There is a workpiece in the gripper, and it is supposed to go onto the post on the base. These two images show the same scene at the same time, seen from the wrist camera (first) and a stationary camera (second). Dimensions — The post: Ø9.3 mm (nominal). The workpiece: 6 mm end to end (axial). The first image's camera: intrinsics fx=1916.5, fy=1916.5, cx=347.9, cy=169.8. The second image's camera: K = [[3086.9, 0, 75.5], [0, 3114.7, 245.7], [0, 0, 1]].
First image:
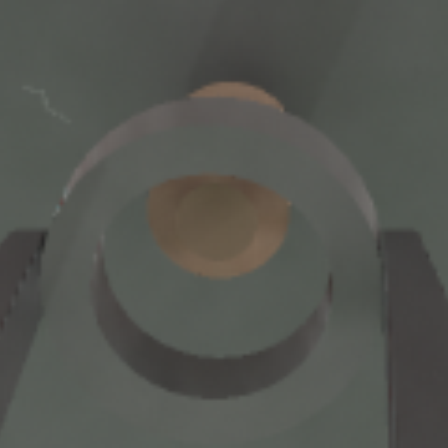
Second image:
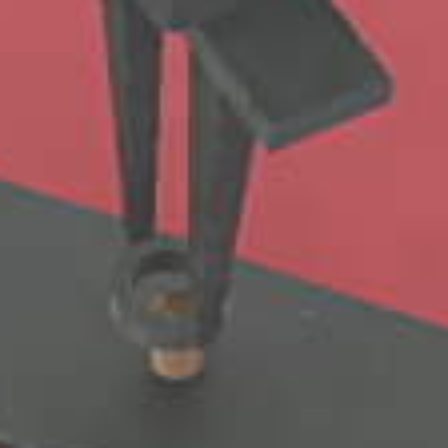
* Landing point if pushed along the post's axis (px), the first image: x=218, y=248
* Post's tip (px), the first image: x=216, y=222
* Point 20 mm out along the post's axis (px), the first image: x=192, y=348
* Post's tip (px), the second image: x=177, y=302
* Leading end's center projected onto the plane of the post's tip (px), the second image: x=169, y=307
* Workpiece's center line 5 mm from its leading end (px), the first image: x=213, y=280
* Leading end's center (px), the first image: x=218, y=251

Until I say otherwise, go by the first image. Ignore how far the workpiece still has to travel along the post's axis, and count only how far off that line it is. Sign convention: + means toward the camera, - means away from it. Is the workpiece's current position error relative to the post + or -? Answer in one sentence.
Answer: The error is -.

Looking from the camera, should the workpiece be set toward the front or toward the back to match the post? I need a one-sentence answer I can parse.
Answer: It should be set toward the front.
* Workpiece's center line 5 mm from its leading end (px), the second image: x=170, y=287
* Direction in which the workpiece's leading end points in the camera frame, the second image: [0.00, 0.62, 0.78]

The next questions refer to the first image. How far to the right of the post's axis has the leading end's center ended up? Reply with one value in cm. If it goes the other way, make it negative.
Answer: 0.05

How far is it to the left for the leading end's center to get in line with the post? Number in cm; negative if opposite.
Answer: 0.05
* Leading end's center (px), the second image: x=169, y=304
